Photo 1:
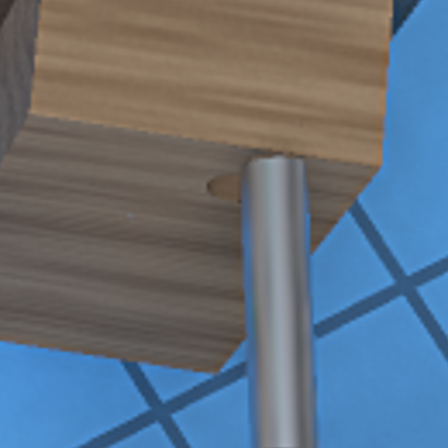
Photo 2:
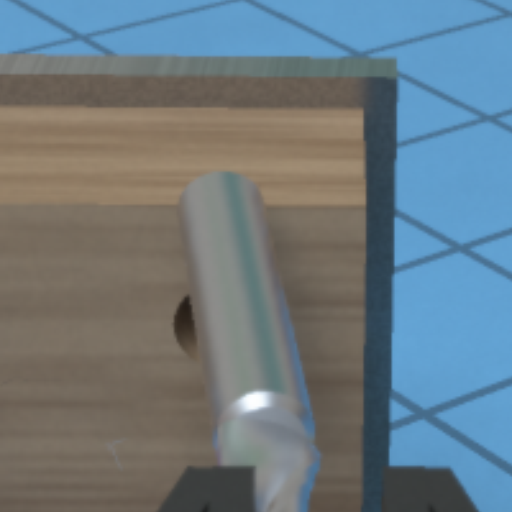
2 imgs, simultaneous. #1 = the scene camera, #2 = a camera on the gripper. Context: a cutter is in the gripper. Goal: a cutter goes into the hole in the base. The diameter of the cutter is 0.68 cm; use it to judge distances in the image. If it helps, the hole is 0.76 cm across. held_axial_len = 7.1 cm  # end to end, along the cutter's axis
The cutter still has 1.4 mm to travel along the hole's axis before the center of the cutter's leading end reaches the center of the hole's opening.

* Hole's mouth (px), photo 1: (242, 188)
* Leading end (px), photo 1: (272, 161)
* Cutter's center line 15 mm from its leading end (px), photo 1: (278, 301)
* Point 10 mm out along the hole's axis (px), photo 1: (235, 276)
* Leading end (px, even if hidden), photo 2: (220, 205)
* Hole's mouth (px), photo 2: (220, 325)
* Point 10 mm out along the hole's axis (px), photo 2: (215, 386)
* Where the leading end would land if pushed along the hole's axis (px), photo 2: (220, 198)
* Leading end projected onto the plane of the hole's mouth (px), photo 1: (273, 148)
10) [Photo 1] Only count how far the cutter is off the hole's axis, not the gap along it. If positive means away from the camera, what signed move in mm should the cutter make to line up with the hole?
+10.9 mm
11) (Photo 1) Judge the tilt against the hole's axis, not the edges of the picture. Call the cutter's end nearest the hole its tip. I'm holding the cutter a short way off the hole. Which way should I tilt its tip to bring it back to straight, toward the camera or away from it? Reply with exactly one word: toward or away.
away
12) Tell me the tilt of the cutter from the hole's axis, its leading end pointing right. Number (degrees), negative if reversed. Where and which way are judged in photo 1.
-6
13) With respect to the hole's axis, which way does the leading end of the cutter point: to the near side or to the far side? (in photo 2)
Near side
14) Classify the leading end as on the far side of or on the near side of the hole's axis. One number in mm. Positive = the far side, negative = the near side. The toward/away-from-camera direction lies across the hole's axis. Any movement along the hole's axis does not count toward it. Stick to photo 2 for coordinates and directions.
-11.2
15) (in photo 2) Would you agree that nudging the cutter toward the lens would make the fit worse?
Yes
